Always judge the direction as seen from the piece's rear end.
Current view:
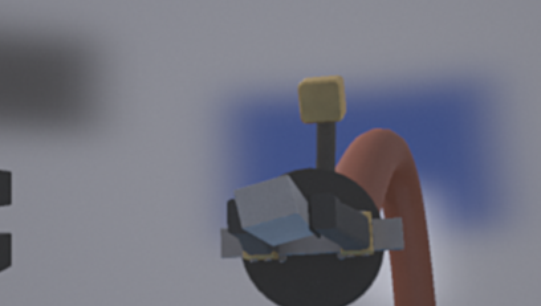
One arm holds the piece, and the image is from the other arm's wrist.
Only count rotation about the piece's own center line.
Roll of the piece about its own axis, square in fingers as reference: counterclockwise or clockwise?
Clockwise
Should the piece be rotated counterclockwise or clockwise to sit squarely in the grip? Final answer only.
Counterclockwise
